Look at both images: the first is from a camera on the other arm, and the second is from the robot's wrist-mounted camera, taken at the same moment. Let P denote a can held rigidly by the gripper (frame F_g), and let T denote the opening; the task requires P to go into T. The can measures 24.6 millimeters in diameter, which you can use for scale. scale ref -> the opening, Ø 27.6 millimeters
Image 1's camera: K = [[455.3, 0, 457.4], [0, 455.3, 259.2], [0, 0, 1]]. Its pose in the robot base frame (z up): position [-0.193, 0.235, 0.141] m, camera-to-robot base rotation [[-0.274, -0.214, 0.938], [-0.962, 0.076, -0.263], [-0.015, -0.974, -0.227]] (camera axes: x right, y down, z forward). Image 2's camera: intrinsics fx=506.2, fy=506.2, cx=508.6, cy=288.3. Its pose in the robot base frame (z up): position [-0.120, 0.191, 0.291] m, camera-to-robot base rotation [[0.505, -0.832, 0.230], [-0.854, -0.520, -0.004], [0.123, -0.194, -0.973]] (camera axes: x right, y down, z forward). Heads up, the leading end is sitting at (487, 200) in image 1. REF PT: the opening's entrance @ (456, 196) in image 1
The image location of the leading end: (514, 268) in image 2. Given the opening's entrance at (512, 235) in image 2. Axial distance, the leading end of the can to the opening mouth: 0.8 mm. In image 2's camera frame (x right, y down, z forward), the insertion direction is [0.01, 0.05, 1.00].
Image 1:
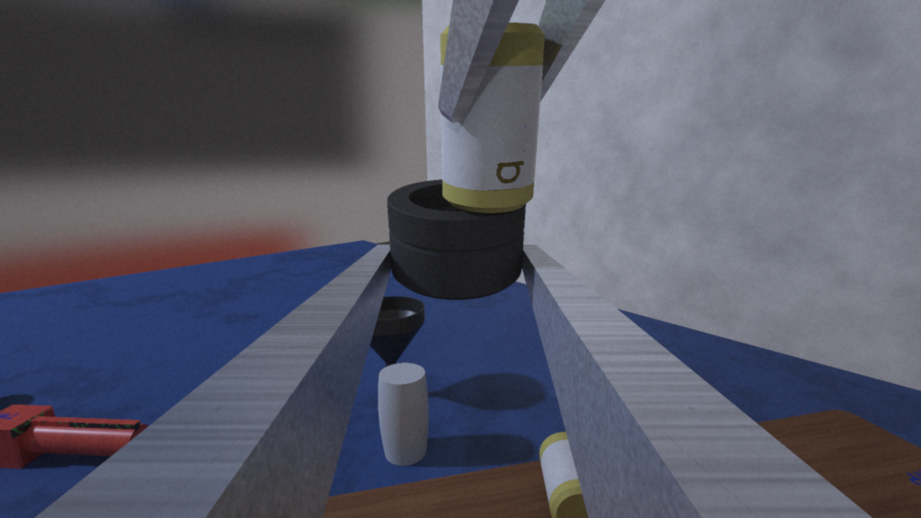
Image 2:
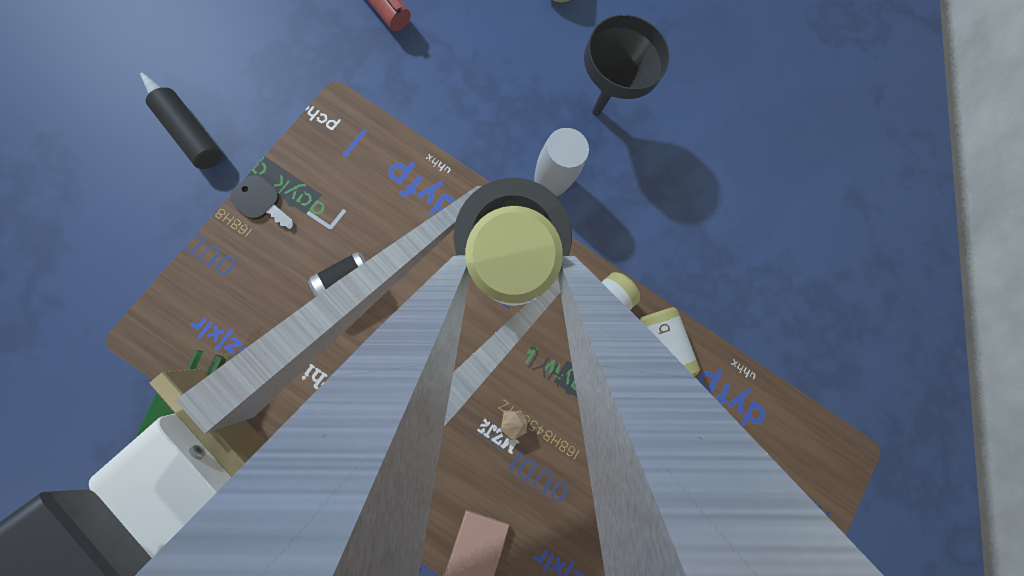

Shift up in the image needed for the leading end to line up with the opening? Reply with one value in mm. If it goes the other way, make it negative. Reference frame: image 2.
+11.1
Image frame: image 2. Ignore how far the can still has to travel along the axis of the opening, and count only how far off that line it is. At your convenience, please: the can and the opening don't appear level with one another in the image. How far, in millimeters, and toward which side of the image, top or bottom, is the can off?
Toward the bottom, 11.1 mm
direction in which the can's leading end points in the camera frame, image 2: [0.01, 0.05, 1.00]
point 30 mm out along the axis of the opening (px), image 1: (456, 85)
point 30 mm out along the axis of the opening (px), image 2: (512, 219)
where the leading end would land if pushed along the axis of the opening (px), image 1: (487, 203)
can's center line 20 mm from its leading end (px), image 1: (489, 125)
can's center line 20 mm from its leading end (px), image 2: (514, 262)
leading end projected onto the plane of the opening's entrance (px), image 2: (514, 268)
